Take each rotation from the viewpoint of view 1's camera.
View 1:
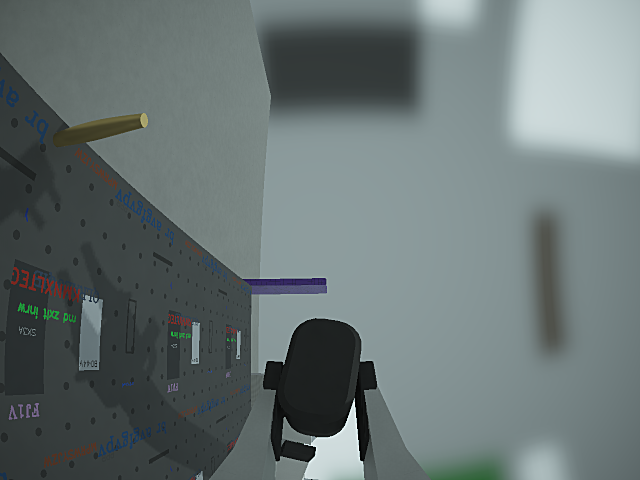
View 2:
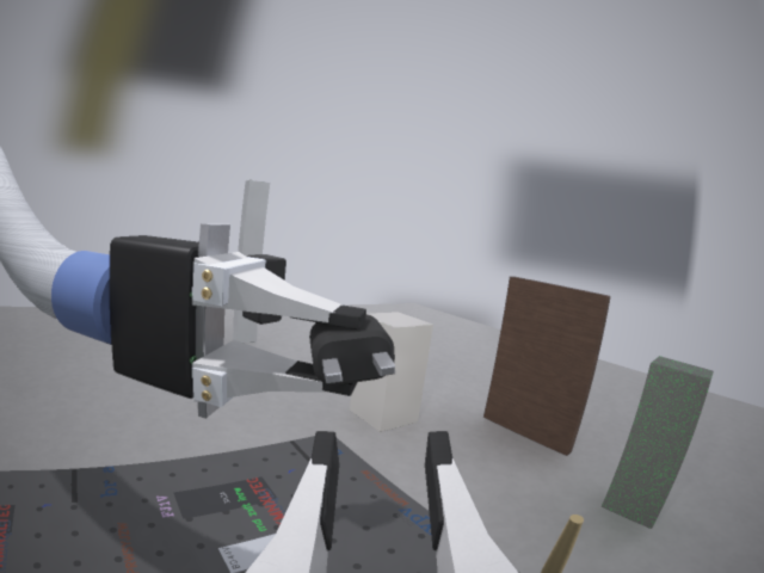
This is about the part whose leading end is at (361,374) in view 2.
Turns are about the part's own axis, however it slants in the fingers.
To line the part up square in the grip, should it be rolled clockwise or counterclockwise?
Counterclockwise
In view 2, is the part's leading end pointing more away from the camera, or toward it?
Toward
